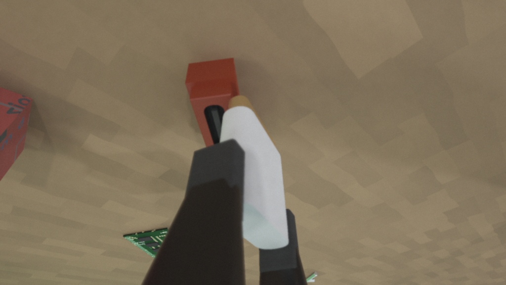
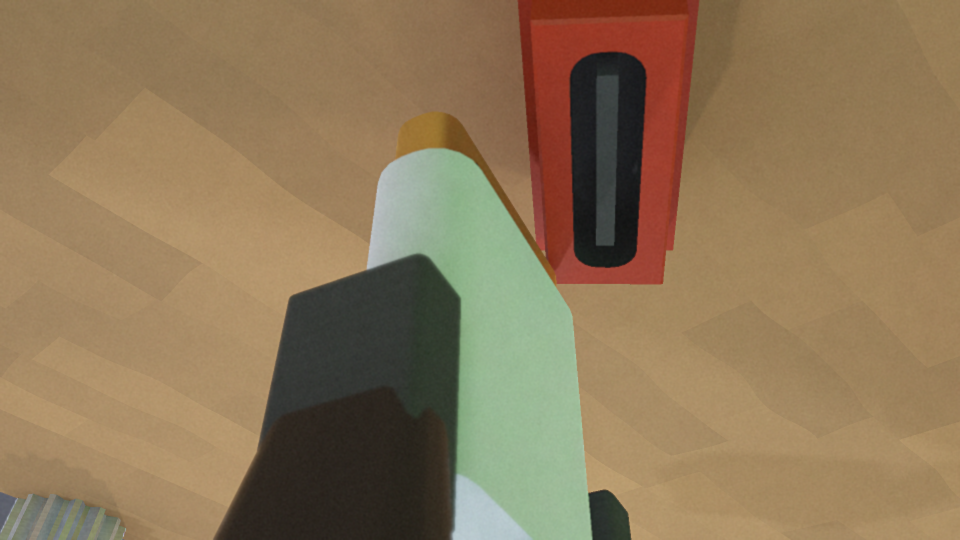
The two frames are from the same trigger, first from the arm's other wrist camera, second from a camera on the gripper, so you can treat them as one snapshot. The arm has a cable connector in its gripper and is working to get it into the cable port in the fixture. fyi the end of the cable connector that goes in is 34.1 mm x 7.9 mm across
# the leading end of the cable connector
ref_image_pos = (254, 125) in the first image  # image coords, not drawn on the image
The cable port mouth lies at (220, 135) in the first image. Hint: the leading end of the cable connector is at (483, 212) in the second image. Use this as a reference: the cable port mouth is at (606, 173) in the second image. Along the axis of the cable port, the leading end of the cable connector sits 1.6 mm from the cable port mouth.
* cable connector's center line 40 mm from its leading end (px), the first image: (254, 213)
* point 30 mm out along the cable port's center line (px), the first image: (220, 194)
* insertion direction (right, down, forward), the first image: [-0.08, -0.72, 0.68]
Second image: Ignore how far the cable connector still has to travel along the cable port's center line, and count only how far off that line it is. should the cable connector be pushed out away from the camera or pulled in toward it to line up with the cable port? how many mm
pulled in toward the camera, 6.2 mm
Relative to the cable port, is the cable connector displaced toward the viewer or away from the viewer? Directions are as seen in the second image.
Away from the viewer
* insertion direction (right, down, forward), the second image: [0.08, -0.75, 0.66]
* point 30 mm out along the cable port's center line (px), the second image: (609, 382)
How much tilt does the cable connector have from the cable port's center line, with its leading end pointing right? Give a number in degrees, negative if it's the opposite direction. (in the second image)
-5
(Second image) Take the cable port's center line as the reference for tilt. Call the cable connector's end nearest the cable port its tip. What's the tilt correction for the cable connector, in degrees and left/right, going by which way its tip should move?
5° right
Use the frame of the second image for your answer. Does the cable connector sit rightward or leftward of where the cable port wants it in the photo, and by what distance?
Leftward, 14.8 mm
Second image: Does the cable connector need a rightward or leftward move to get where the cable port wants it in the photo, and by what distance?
Rightward, 14.8 mm
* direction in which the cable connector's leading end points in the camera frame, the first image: [0.00, -0.74, 0.67]
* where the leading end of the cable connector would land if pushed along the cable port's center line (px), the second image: (484, 203)
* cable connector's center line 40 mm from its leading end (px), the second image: (482, 509)
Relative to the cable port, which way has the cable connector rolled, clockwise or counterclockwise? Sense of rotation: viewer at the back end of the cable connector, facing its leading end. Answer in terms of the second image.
counterclockwise
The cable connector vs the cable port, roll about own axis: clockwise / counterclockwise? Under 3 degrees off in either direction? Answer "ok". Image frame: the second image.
counterclockwise
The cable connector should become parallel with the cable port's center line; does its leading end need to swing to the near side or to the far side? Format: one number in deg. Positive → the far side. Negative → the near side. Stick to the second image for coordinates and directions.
-1
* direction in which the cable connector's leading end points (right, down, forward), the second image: [0.00, -0.74, 0.67]
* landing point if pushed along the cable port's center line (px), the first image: (253, 123)
